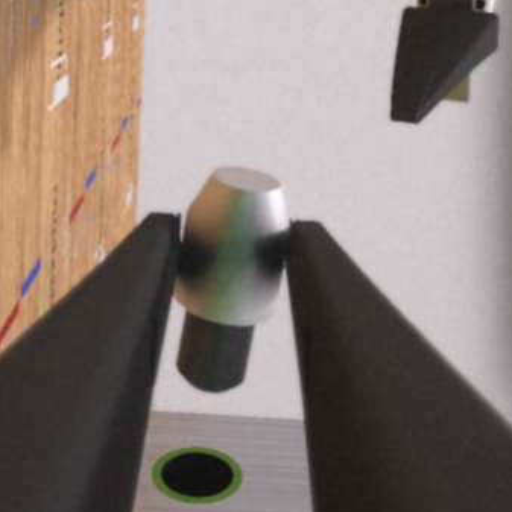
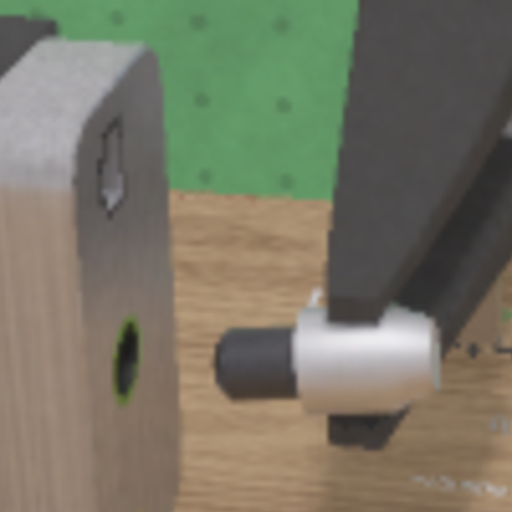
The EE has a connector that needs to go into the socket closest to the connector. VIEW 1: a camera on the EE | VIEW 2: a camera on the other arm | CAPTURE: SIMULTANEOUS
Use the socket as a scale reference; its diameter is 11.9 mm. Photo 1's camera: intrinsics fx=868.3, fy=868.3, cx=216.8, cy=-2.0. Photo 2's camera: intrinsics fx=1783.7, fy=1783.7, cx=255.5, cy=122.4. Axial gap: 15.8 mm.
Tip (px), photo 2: (220, 365)
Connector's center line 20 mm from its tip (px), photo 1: (230, 262)
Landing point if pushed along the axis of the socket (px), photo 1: (204, 471)
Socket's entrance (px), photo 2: (126, 360)
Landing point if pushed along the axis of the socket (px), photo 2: (125, 356)
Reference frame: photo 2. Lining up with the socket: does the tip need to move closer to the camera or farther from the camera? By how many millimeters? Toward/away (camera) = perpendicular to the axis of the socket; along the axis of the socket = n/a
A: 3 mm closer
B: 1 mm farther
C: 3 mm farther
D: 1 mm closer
B
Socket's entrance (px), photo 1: (197, 474)
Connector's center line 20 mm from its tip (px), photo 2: (344, 359)
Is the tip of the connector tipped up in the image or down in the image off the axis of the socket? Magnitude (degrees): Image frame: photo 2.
8° down
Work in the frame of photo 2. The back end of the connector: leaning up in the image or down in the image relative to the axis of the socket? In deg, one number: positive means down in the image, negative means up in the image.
-8
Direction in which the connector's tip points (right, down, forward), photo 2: [-0.97, 0.08, 0.23]
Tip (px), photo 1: (208, 378)
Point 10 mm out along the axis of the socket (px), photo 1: (199, 414)
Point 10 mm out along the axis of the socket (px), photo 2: (186, 366)
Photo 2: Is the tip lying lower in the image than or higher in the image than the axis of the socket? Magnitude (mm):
1 mm higher
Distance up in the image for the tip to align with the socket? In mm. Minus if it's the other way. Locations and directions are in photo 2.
-1
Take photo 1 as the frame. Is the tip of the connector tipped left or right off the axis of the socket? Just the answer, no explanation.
Left
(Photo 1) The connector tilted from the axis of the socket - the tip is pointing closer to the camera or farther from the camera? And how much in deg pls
3° farther
